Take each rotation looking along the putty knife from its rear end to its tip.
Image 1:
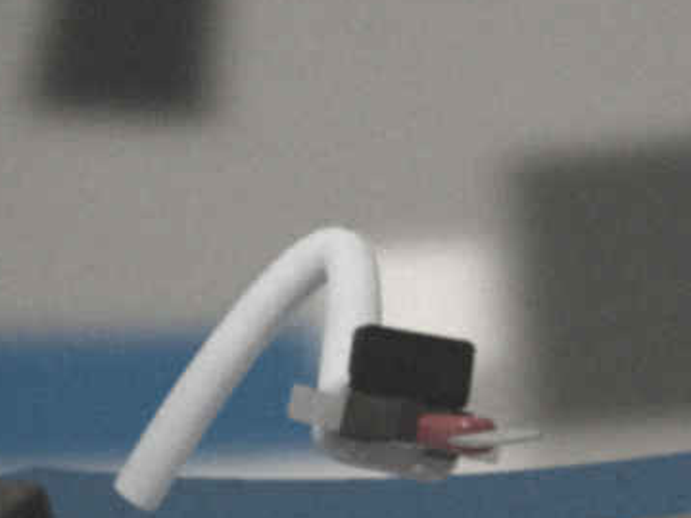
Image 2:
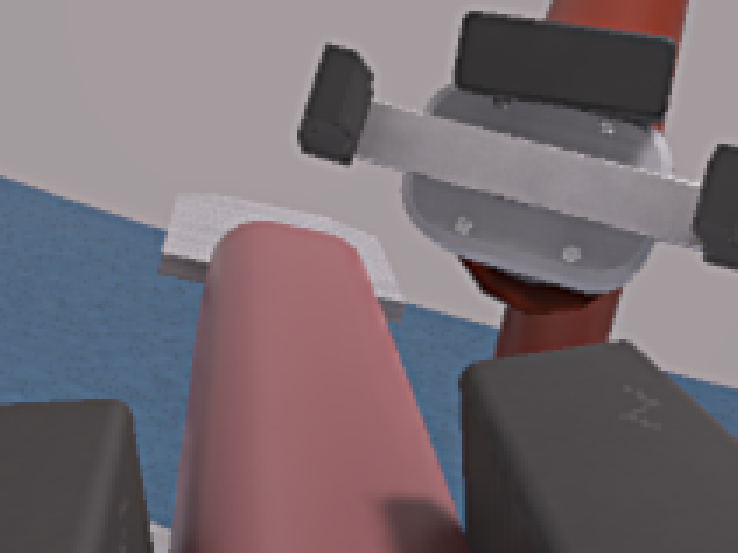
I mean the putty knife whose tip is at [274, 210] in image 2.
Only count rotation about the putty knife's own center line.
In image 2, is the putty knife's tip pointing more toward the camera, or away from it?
away
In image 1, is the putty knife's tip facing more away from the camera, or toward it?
toward
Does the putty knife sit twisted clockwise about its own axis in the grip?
yes
